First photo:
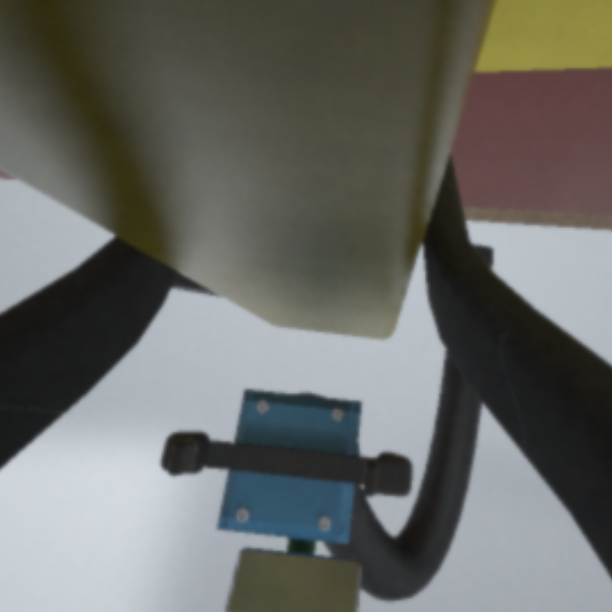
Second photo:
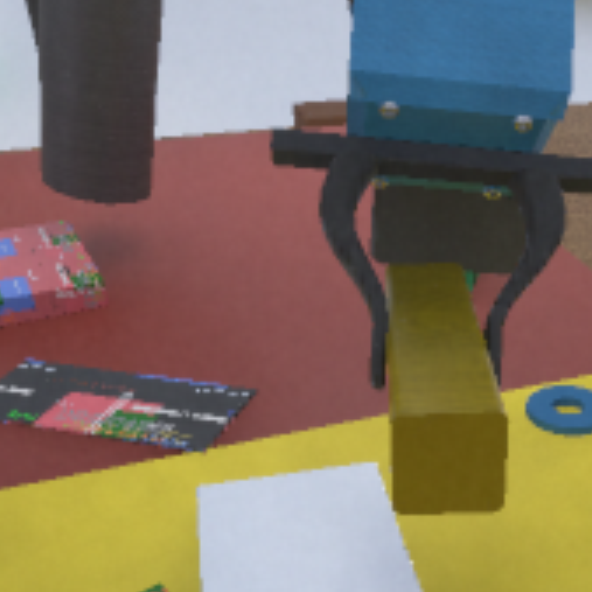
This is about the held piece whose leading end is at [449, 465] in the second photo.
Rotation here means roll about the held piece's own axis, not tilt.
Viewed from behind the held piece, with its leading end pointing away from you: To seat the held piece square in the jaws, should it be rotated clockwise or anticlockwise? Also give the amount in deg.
anticlockwise, 7°
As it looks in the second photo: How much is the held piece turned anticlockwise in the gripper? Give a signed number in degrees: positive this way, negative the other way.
7
